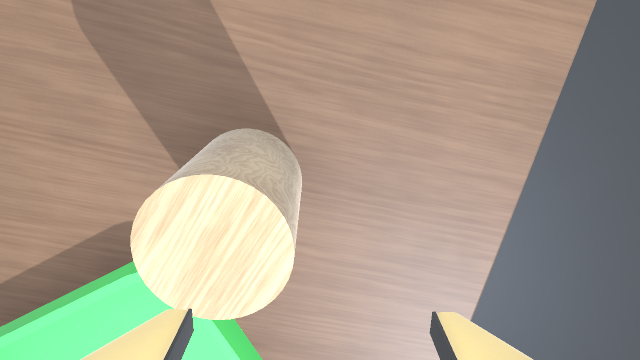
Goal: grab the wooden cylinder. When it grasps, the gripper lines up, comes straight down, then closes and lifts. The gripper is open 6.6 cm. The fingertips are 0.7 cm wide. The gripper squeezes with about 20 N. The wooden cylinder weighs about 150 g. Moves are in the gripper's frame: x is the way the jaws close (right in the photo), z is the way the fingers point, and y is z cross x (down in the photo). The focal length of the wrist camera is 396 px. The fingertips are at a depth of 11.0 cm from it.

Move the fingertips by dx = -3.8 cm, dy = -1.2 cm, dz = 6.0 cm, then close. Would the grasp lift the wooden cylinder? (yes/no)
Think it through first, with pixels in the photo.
Open fingertips: (140, 198) and (301, 200)
Their height above the table: 6.6 cm
Way in: clear.
The fingers overlap it by 1.8 cm from their tips.
Width at the pads: 5.7 cm
Once gripped, the pads press on it about 20° from head-on.
Weight: about 150 g
Center of mass: (234, 208), 1.4 cm horizontally from the middle of where it's gripped
The pads can hold that.
Answer: yes
